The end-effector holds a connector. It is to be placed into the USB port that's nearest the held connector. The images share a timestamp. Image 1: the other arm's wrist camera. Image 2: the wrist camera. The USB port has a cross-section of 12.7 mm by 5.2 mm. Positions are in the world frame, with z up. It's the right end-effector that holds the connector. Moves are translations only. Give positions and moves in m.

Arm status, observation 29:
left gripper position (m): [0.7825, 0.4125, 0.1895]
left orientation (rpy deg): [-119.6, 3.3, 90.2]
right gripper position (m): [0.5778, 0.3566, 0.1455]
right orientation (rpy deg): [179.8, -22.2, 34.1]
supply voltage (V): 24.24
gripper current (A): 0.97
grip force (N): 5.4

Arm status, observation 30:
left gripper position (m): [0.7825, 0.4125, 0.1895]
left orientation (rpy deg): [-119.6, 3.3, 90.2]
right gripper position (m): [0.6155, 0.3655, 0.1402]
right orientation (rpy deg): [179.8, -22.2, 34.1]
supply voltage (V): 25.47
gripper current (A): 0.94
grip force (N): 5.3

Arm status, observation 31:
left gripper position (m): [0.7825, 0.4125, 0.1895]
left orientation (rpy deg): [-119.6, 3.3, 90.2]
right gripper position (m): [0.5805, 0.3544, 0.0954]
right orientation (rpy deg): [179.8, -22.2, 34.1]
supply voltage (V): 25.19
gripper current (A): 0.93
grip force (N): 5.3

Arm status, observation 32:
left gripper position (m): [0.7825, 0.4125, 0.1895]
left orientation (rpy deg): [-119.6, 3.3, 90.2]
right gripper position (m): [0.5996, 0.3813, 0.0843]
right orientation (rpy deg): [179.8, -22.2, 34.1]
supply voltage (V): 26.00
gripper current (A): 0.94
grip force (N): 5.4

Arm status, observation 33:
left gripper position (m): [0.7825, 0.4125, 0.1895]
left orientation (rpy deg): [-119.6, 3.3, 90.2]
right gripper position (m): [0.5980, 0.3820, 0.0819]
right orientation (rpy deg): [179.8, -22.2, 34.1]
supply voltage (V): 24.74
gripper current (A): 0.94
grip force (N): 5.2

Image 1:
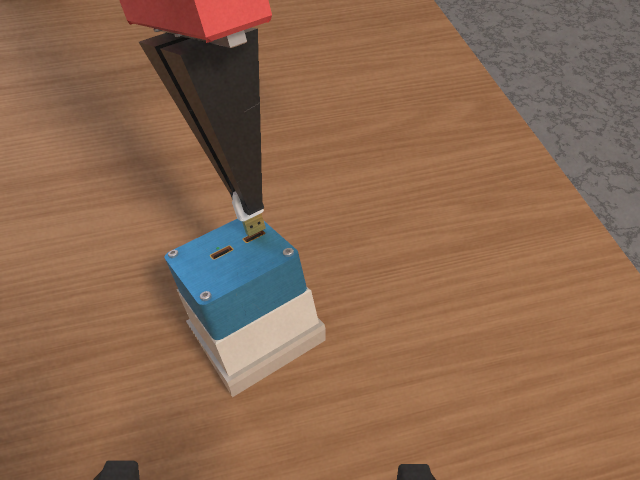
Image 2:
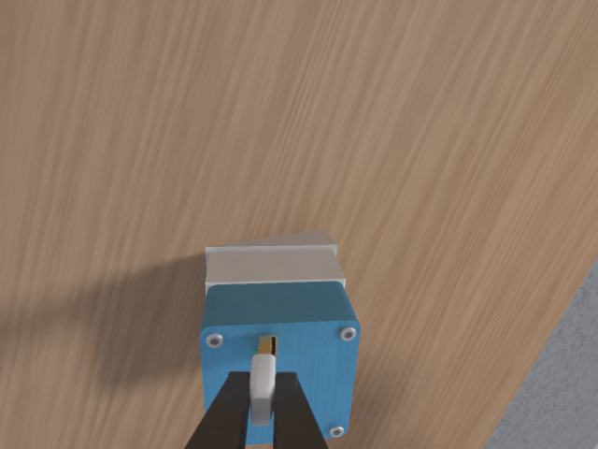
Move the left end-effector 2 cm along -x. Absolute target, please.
[0.7625, 0.4125, 0.1895]
